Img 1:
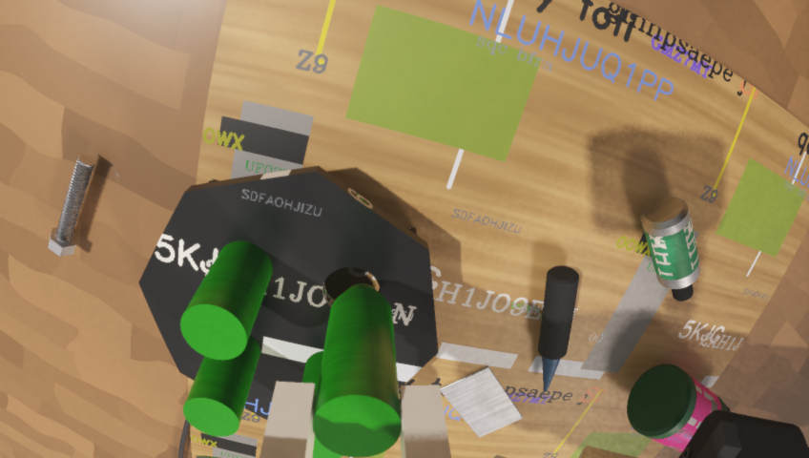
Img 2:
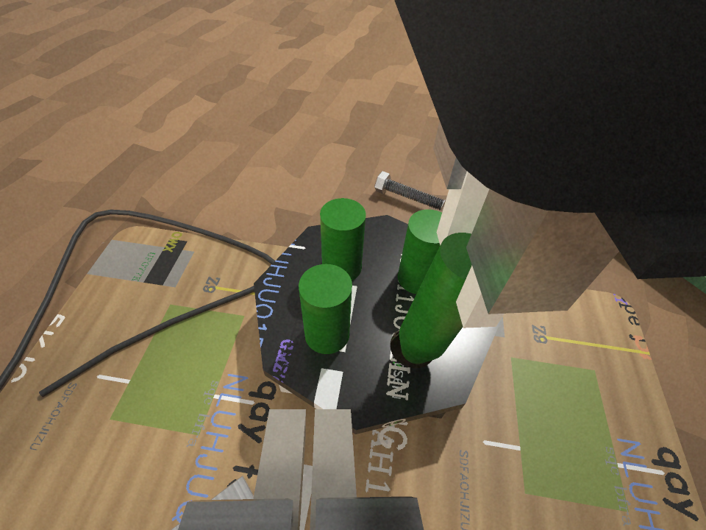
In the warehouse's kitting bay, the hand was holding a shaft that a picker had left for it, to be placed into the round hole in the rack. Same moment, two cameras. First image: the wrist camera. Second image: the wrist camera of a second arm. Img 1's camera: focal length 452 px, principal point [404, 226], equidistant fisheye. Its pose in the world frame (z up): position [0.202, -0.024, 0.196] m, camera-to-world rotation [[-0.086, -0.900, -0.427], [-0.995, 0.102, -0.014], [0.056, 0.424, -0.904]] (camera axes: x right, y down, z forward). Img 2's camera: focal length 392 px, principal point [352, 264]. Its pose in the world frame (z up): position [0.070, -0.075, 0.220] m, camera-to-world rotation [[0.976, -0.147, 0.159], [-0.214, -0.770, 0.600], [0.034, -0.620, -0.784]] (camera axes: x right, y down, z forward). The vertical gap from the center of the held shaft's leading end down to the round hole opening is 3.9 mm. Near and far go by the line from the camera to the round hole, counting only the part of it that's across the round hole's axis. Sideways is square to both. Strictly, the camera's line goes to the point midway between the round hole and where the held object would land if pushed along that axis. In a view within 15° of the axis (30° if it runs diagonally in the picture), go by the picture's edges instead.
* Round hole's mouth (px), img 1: [351, 291]
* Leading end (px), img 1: [361, 299]
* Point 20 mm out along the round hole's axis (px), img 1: [348, 327]
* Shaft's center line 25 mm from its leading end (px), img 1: [360, 339]
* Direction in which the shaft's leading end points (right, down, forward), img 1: [-0.06, -0.31, 0.95]
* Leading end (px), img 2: [415, 350]
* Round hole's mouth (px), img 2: [412, 346]
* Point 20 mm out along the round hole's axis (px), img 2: [420, 323]
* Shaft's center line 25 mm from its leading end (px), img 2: [433, 320]
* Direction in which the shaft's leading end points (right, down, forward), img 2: [-0.15, 0.62, 0.77]
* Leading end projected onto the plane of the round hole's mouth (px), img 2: [413, 354]
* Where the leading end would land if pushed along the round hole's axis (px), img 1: [362, 292]

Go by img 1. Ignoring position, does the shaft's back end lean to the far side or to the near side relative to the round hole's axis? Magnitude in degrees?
7° to the near side

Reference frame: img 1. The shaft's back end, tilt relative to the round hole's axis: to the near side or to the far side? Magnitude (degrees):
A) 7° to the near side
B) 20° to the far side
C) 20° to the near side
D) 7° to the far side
A

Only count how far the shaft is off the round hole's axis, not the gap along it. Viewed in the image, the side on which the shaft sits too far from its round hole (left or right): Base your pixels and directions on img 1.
Right

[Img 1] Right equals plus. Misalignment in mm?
3.8 mm
